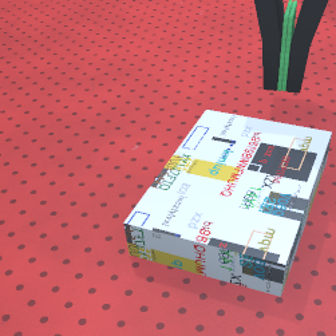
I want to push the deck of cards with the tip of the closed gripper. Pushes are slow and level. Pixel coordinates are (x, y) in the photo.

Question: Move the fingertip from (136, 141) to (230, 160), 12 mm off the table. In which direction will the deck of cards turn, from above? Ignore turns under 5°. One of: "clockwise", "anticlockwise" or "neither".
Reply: clockwise
